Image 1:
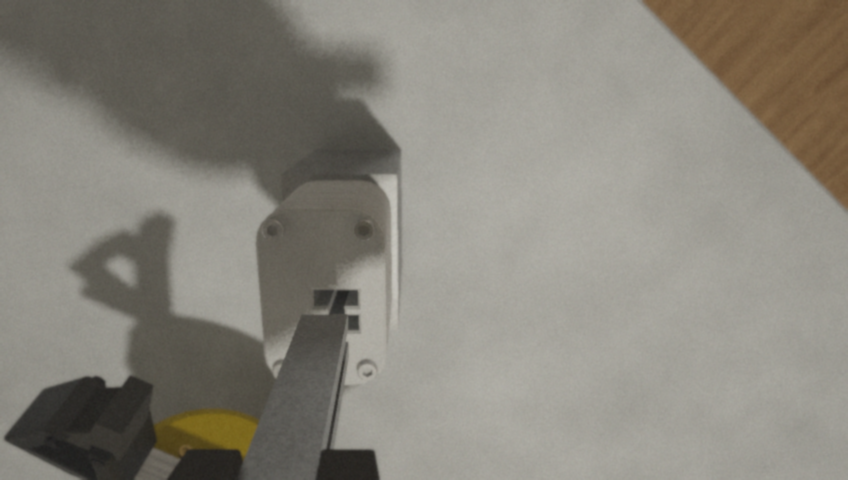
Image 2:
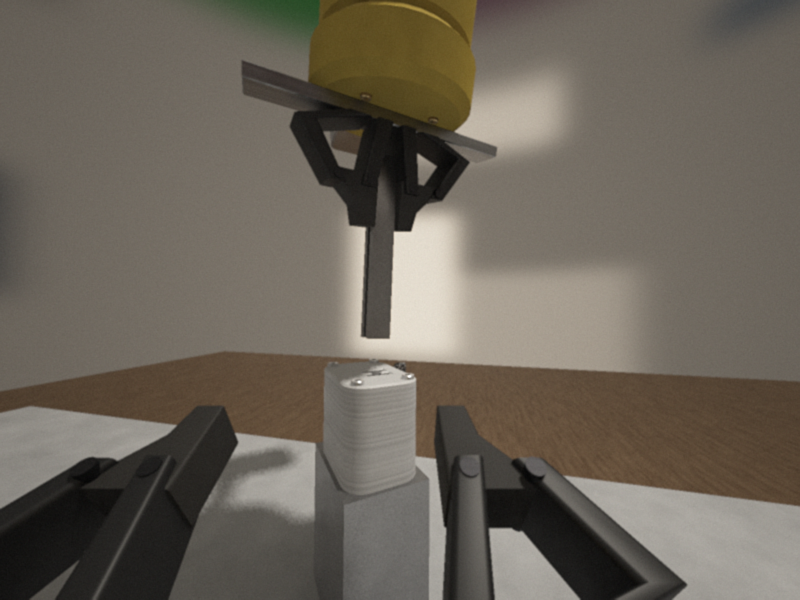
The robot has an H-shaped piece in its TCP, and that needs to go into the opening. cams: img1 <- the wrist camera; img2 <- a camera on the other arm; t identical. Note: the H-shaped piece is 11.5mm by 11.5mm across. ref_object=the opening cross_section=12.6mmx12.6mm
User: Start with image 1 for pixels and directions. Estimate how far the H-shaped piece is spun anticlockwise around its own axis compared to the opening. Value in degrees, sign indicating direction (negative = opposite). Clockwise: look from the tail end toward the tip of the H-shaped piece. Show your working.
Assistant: Across its tip, its midline runs from [302, 335] to [348, 335]
Matched to the opening, that would run from [302, 335] to [348, 335]
So it's rolled about 0°
Final answer: 0
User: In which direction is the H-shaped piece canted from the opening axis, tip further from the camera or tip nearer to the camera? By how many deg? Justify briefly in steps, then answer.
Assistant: Tip at [325, 335]
50 mm back along its center line: [291, 462]
If it were straight, that would be at [281, 463]
The difference has a component of 4.3 px nearer to the camera
At about 5.07 px/mm, that's 4.3 / 5.07 = 0.8 mm
Its tail end leans asin(0.8 / 50) = 1° that way, so its tip points further from the camera
Final answer: Further, 1°
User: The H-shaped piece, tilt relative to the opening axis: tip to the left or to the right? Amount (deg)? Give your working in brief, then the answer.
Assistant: Tip at [325, 335]
50 mm back along its center line: [291, 462]
If it were straight, that would be at [281, 463]
The difference has a component of 9.5 px to the right
At about 5.97 px/mm, that's 9.5 / 5.97 = 1.6 mm
Its tail end leans asin(1.6 / 50) = 2° that way, so its tip points to the left
Final answer: Left, 2°
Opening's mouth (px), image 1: [336, 311]
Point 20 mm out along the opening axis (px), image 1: [325, 342]
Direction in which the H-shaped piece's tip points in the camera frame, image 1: [-0.04, -0.27, 0.96]
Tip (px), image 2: [375, 337]
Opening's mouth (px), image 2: [376, 372]
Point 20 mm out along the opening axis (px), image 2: [376, 332]
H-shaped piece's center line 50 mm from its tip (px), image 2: [379, 240]
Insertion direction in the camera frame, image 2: [-0.01, 1.00, -0.02]
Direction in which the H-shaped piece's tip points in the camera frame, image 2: [-0.04, 1.00, -0.04]
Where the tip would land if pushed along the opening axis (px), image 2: [374, 371]
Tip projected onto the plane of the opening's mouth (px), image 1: [334, 308]
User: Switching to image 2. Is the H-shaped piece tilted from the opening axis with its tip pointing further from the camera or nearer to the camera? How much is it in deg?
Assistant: Nearer, 1°
